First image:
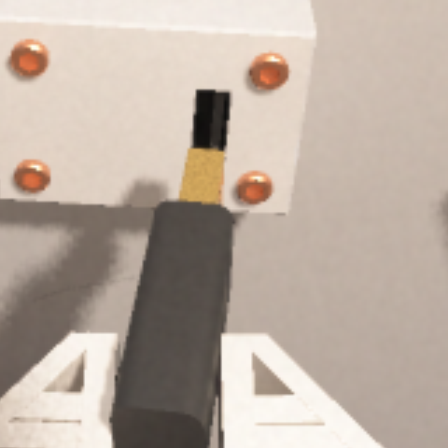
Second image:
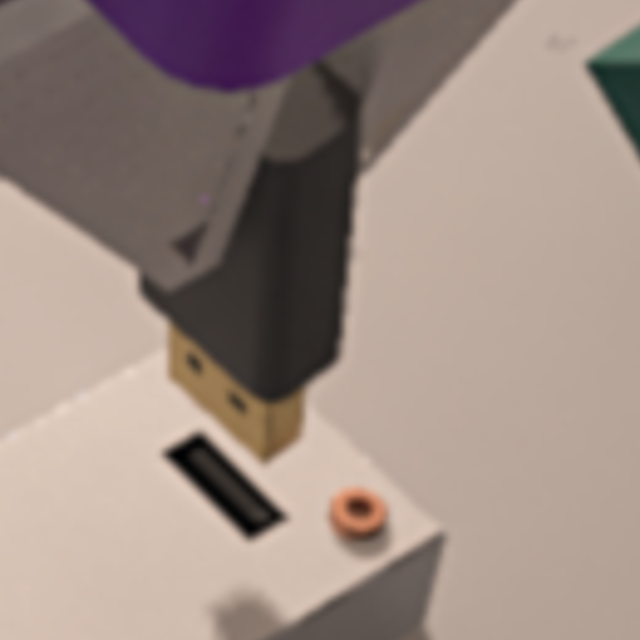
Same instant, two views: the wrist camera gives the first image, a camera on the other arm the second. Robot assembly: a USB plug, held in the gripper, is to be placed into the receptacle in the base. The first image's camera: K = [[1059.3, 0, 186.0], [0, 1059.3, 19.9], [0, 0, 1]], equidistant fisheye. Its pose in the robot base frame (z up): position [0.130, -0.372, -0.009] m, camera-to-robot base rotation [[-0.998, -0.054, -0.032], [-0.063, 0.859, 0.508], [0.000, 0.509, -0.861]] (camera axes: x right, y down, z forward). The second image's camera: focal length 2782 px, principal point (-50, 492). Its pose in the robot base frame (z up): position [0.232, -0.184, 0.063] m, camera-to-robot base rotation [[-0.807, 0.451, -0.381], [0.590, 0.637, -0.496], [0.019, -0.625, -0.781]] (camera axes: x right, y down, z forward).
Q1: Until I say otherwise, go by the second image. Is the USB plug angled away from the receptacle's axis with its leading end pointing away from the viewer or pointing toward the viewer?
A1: Away
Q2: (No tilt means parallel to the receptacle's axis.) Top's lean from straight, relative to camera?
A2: 6° toward the camera.
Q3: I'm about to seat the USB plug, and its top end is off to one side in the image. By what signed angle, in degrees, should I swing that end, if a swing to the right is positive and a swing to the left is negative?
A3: 4°
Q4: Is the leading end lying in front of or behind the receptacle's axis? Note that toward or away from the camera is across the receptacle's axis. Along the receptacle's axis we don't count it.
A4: In front
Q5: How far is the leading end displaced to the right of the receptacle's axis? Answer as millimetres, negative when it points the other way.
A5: 0
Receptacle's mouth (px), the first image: (210, 127)
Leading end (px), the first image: (205, 185)
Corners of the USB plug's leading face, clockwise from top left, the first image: (188, 146), (225, 149), (221, 222), (186, 219)
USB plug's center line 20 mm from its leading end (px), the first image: (185, 302)
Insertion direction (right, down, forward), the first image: [0.00, -0.51, 0.86]
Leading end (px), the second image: (235, 407)
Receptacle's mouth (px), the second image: (224, 485)
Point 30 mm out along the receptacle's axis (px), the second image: (261, 242)
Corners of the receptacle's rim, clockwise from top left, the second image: (158, 452), (200, 428), (291, 518), (249, 543)
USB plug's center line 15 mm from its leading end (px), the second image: (239, 298)
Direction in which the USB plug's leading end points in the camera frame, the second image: [0.06, 0.54, 0.84]
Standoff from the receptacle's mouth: 11 mm
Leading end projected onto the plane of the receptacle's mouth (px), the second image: (221, 493)
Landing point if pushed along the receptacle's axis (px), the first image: (204, 131)
